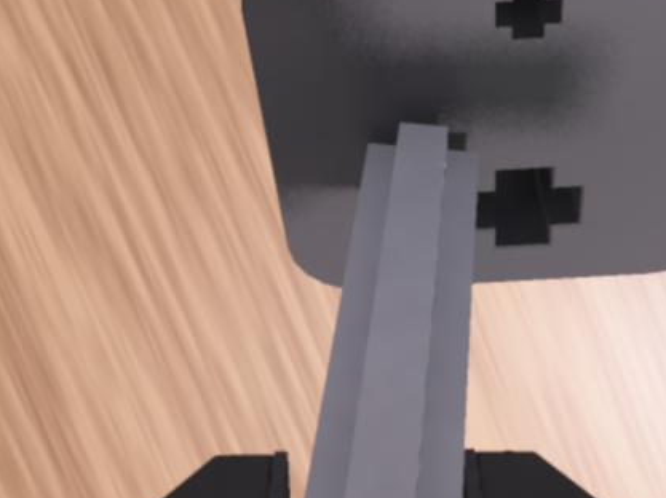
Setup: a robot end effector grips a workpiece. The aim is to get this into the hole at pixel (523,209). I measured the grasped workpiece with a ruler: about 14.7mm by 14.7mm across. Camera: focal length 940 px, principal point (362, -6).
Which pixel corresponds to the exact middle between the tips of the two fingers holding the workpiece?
(374, 471)

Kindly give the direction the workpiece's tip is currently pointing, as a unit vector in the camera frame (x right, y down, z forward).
[0.13, -0.58, 0.80]

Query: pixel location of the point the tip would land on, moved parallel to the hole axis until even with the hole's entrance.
(421, 149)

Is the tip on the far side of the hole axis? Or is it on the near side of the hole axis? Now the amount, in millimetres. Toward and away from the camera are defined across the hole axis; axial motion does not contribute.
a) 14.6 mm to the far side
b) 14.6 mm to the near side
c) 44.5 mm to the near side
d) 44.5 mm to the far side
b

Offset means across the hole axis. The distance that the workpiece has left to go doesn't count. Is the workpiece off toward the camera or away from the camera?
toward the camera

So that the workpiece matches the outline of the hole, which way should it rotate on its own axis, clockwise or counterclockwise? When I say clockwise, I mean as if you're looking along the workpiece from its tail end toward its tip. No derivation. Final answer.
counterclockwise

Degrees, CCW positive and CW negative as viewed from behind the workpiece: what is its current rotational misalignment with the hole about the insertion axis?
-4°

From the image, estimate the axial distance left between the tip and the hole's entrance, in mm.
2.8 mm

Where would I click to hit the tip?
(422, 164)
